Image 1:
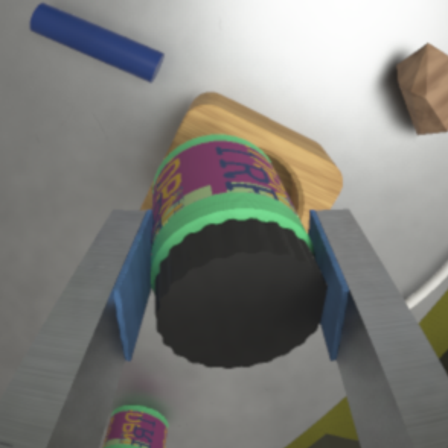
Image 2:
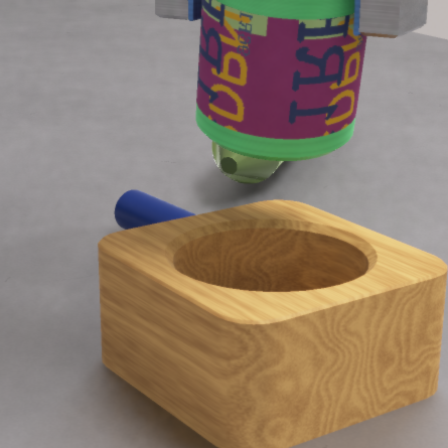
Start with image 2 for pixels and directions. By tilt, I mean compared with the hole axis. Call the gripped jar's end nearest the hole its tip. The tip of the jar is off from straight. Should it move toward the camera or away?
toward
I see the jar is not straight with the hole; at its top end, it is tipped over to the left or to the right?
It is tipped to the right.
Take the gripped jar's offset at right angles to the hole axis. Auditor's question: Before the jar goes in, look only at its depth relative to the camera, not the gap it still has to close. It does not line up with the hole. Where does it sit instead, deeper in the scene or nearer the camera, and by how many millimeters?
Deeper in the scene, 21 mm
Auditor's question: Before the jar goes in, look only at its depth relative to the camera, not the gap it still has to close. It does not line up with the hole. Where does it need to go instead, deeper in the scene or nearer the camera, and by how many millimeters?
Nearer the camera, 21 mm
